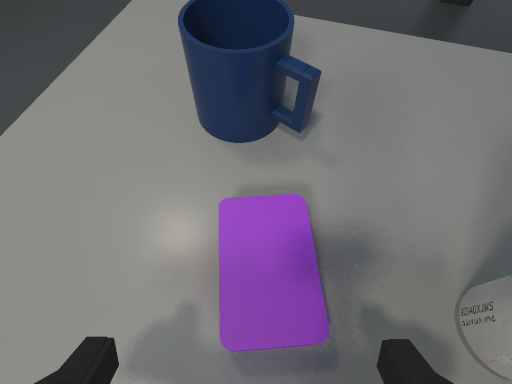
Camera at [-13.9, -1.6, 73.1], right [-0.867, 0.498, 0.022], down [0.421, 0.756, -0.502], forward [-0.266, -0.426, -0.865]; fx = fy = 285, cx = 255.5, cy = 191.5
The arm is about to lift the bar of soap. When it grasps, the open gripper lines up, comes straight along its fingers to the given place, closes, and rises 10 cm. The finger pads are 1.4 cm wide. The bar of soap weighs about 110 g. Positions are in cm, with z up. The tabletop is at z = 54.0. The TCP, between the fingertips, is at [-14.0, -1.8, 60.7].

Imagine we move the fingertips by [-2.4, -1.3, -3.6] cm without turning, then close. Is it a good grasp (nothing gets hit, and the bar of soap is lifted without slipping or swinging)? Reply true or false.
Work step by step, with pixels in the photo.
Open fingertips: [182, 301] and [368, 303]
Their height above the table: 3.1 cm
Way in: clear.
The fingers overlap it by 0.1 cm from their tips.
They meet a corner or a slope.
That's too steep for friction to hold.
Answer: false

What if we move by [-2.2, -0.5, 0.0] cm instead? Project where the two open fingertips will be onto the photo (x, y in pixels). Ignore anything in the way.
[168, 306] and [410, 308]

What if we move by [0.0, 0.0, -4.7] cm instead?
[153, 352] and [343, 354]

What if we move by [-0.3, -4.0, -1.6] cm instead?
[113, 266] and [315, 269]
